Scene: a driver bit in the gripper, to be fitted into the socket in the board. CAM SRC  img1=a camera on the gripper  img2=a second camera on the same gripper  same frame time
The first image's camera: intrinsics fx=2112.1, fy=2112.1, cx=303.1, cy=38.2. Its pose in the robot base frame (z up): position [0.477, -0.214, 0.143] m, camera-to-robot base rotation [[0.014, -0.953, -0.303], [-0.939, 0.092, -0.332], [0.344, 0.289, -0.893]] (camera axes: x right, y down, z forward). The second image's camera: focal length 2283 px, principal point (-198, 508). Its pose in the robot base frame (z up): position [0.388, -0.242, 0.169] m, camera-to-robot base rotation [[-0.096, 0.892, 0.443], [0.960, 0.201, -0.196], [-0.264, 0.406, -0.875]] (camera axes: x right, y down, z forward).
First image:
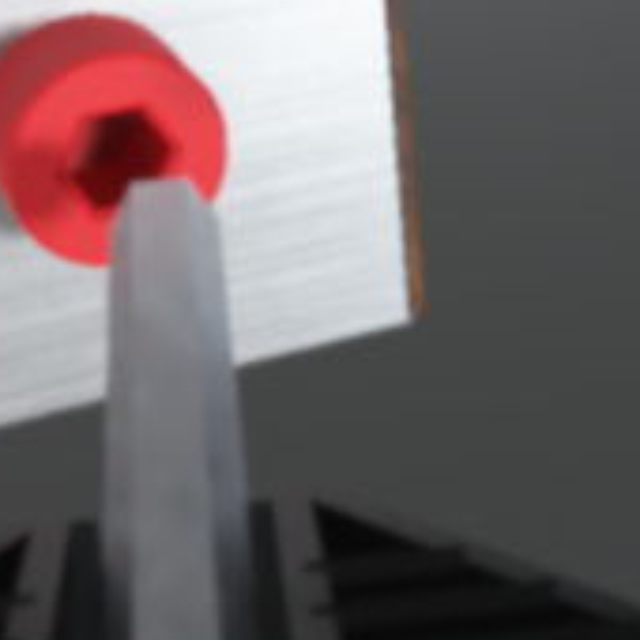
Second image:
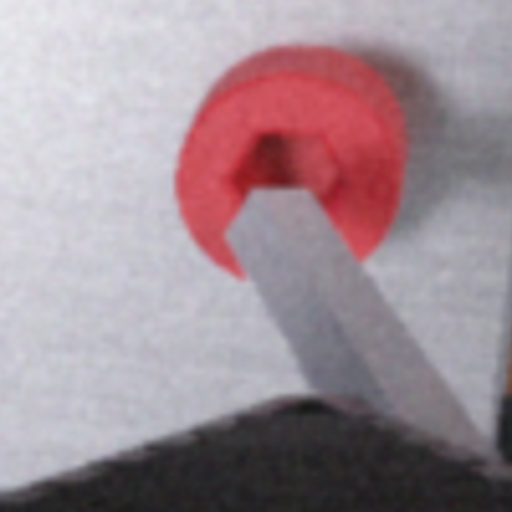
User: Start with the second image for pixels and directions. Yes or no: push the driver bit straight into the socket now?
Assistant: No. Tilt the driver bit's back end 15 degrees to the left and 3 degrees away from the viewer, pivoting on its tip. Then push it straight in.
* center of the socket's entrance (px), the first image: (120, 162)
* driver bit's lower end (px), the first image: (164, 221)
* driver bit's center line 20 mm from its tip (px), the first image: (171, 395)
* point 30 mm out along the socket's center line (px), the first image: (286, 374)
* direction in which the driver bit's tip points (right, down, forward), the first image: [-0.08, -0.33, 0.94]
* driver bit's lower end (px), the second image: (275, 232)
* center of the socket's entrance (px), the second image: (286, 184)
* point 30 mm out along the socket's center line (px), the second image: (240, 349)
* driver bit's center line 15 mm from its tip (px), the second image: (330, 318)
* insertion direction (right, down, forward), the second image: [0.26, -0.41, 0.87]
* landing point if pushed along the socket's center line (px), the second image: (288, 185)
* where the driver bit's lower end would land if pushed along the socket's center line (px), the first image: (117, 162)
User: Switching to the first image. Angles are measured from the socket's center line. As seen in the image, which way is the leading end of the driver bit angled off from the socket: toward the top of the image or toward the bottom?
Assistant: top
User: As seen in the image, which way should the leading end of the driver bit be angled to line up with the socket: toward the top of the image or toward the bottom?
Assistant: bottom
